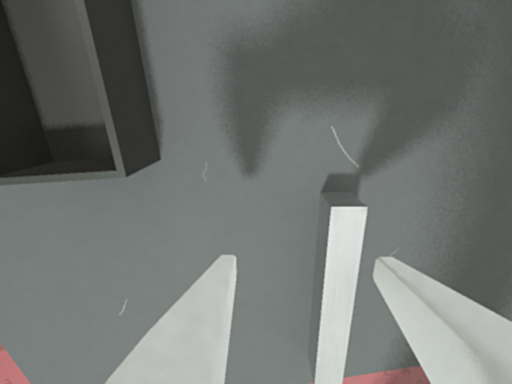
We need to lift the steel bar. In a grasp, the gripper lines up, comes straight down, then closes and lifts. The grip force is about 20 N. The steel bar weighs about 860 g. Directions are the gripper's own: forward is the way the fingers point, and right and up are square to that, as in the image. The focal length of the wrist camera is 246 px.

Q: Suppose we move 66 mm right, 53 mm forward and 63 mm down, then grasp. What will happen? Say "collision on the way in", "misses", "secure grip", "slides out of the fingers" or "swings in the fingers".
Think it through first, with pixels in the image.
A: Open fingertips: (327, 295) and (415, 296)
Their height above the table: 17 mm
Way in: a finger hits the steel bar at (331, 301).
Answer: collision on the way in
